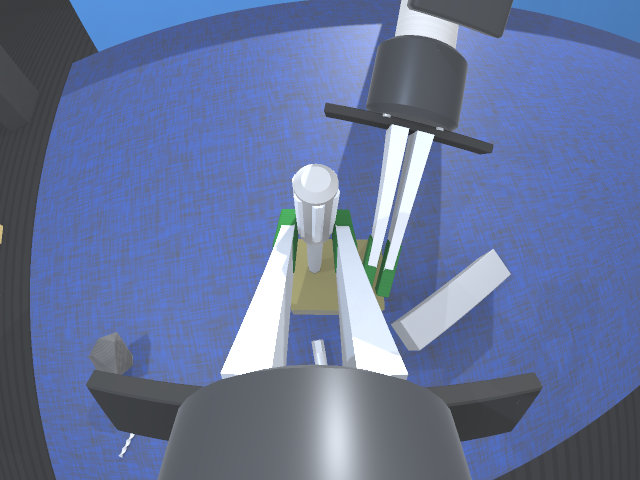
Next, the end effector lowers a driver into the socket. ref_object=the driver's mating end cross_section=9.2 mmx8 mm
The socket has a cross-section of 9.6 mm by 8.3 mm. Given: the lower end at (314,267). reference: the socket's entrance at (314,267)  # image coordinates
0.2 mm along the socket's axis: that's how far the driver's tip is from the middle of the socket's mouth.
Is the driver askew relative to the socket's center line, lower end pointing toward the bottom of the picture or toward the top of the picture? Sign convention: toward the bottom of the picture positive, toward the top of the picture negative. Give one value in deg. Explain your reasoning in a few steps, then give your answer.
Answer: Lower end at (314,267)
50 mm back along its center line: (314,246)
If it were straight, that would be at (314,246)
The difference has a component of 0.1 px toward the bottom of the picture
At about 1.64 px/mm, that's 0.1 / 1.64 = 0.1 mm
Its back end leans asin(0.1 / 50) = 0° that way
So: 0
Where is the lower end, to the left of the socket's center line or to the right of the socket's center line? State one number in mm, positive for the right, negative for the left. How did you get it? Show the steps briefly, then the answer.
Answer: Lower end at (314,267), socket at (314,267)
Gap along the axis ≈ 0.2 mm
Pushed straight in, it lands at (314,267)
Its miss has a component of 0.1 px to the left
Scale that way ≈ 1.38 px/mm
Offset = 0.1 / 1.38 = 0.1 mm
So: -0.1
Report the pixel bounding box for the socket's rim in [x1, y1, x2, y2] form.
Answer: [308, 261, 320, 273]
